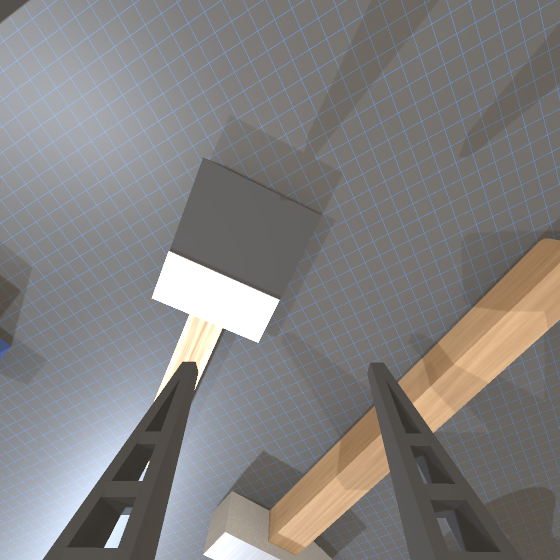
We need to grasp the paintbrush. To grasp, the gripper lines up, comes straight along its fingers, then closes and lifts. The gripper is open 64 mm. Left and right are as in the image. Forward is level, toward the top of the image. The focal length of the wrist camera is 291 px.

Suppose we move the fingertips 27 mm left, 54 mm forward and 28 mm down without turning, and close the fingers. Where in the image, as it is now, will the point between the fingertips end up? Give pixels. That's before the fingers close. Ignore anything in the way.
(216, 212)

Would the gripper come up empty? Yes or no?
Yes
